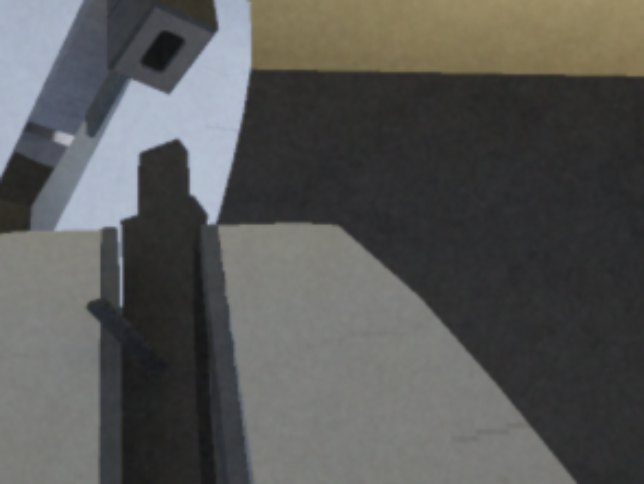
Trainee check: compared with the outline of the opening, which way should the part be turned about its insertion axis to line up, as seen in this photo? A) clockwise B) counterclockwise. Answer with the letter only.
B
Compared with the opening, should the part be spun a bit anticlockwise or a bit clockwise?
anticlockwise
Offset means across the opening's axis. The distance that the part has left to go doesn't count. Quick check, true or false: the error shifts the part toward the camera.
False
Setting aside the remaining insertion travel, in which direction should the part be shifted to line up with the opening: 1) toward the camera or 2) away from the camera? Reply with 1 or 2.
1
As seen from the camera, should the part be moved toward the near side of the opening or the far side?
near
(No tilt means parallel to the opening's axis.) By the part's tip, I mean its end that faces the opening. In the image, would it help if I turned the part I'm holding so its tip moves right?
No
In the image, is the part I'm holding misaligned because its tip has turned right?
Yes
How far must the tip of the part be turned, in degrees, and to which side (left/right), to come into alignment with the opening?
2 degrees, left
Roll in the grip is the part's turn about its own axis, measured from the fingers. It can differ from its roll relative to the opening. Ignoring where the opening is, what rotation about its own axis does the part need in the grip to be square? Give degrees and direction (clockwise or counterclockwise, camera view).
28° clockwise
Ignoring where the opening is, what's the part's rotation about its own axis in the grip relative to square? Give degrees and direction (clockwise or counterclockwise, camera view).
28° counterclockwise
